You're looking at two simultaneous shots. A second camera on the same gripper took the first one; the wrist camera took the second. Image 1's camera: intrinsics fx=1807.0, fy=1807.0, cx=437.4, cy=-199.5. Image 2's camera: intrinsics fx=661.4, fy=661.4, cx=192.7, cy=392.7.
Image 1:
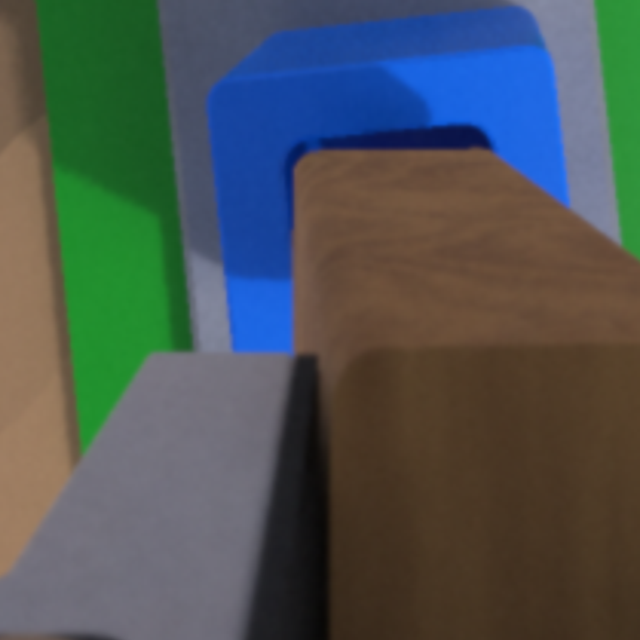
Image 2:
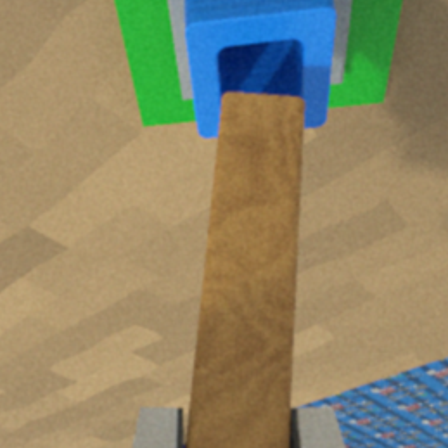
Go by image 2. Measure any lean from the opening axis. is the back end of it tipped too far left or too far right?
left

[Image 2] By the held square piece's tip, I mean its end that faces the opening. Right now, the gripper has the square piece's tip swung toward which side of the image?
Right

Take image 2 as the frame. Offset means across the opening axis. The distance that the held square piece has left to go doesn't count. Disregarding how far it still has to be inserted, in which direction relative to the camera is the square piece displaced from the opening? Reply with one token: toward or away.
away

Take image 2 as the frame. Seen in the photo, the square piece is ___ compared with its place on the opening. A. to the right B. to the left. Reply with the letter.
B

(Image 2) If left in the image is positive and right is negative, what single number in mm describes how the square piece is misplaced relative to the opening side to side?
+0.9 mm

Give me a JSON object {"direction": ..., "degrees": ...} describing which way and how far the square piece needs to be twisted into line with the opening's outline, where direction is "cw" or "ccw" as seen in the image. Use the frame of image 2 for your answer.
{"direction": "ccw", "degrees": 6}

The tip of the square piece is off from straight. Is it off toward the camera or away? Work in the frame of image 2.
toward

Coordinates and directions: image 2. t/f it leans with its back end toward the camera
false
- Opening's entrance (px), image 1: (396, 237)
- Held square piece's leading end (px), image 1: (399, 257)
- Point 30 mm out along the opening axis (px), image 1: (376, 334)
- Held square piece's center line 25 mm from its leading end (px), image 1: (430, 319)
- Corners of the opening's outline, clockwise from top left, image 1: (280, 143), (489, 120), (512, 332), (302, 354)
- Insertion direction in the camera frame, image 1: [0.02, 0.03, 1.00]
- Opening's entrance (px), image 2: (260, 80)
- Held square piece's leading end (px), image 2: (260, 125)
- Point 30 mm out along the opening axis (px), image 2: (270, 195)
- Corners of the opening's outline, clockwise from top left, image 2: (216, 48), (304, 39), (301, 110), (222, 118)
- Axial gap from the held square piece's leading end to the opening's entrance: 11.4 mm
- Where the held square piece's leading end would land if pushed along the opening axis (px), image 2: (256, 84)
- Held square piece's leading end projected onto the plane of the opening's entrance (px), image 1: (405, 227)
